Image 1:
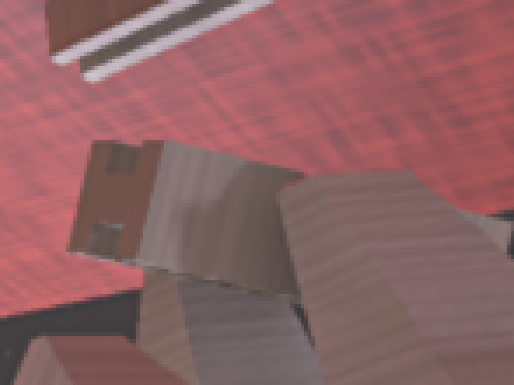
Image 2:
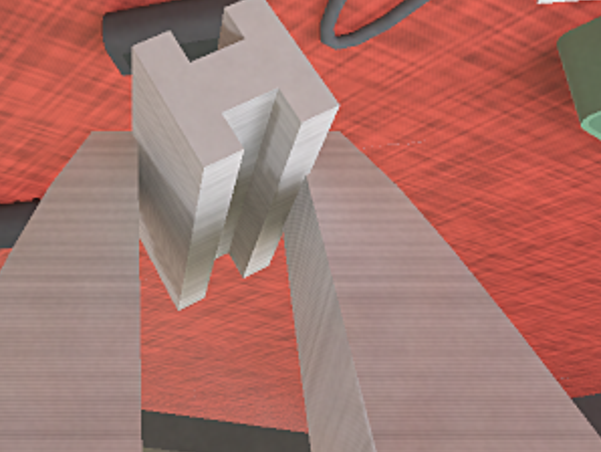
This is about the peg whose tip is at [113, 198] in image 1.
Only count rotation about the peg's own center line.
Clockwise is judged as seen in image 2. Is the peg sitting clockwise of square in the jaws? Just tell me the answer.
No

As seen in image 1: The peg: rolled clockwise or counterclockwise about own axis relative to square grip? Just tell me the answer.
Clockwise

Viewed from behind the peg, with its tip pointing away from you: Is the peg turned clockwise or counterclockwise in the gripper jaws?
Counterclockwise
